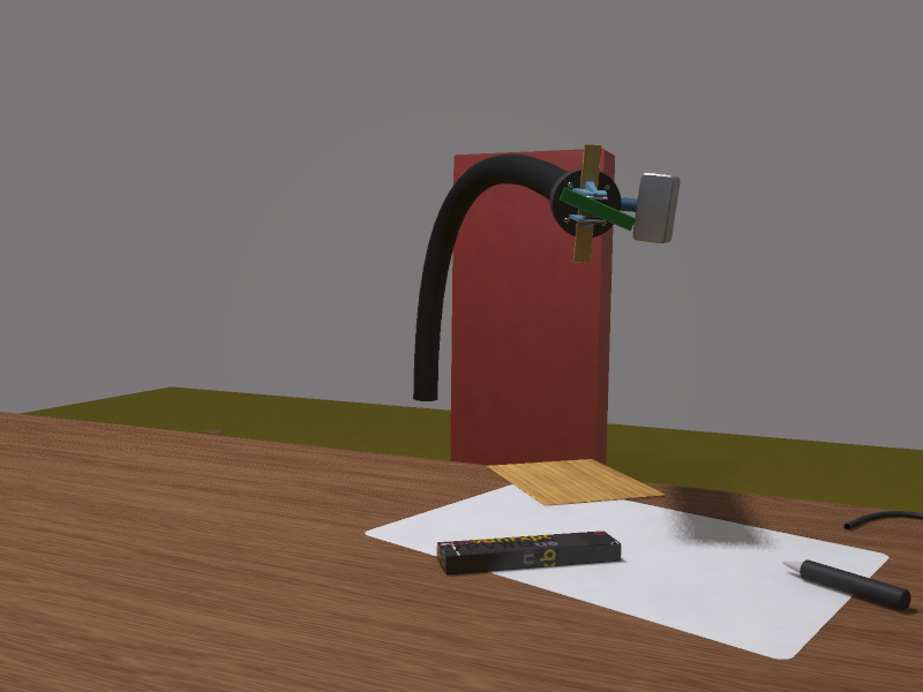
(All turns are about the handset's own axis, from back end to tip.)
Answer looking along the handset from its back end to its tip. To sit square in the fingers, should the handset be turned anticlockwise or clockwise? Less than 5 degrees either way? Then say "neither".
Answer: clockwise

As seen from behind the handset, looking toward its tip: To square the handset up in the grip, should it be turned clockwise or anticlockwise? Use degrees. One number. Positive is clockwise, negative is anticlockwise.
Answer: +19.2

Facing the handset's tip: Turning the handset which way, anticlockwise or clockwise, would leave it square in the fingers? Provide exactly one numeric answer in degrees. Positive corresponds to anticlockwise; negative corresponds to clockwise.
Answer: +19.2

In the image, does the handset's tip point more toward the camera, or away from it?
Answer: toward

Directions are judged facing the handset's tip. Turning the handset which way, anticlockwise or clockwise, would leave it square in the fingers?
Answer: anticlockwise
